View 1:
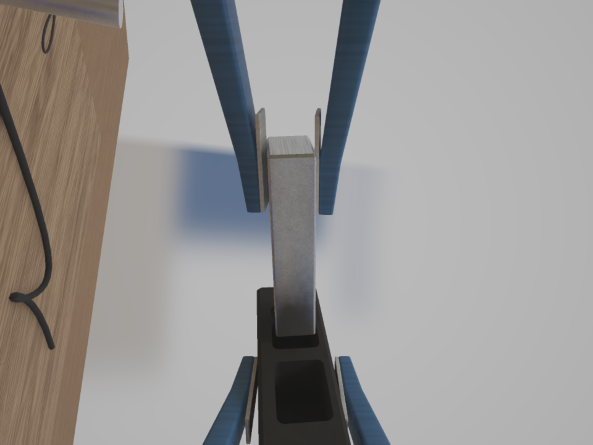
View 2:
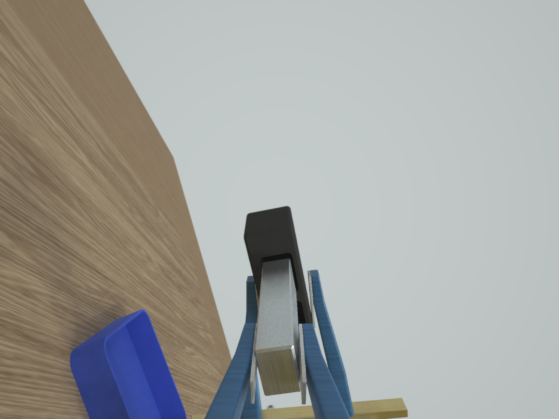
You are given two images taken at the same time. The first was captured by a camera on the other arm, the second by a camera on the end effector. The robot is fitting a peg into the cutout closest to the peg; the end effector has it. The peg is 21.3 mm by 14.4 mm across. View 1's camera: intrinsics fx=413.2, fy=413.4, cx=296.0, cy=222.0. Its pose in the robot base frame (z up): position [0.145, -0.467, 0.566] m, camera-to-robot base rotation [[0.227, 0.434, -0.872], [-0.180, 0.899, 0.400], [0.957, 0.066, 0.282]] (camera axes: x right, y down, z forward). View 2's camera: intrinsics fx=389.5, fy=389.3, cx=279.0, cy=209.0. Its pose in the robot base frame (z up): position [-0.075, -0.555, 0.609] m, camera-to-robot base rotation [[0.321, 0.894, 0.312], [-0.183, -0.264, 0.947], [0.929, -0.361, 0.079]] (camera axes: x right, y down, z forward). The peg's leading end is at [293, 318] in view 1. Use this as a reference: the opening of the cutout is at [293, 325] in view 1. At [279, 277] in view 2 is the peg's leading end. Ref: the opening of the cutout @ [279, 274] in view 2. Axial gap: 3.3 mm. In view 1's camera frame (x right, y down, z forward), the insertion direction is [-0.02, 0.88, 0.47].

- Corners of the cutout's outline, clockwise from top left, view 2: [258, 258], [291, 251], [299, 291], [268, 297]
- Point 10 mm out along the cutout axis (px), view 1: [294, 305]

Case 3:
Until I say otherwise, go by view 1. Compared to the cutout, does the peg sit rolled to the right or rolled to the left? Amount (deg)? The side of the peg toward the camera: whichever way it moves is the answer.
1° left

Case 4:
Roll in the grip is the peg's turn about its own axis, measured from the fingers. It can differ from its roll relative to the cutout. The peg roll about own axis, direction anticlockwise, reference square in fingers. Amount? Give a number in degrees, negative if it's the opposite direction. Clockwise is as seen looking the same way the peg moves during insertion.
11
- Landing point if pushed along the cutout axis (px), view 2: [279, 274]
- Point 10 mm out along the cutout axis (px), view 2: [280, 284]
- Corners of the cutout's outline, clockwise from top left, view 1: [270, 306], [311, 304], [320, 347], [272, 349]
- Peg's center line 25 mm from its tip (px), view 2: [279, 304]
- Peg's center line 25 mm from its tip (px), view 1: [292, 263]
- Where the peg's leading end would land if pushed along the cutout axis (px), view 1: [293, 324]
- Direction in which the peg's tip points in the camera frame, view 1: [0.02, 0.89, 0.46]

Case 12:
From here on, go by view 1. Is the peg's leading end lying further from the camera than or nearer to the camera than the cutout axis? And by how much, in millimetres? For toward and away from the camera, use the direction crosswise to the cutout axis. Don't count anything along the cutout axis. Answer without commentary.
0 mm

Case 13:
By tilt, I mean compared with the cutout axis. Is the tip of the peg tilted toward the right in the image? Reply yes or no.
yes

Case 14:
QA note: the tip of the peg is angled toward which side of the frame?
Right
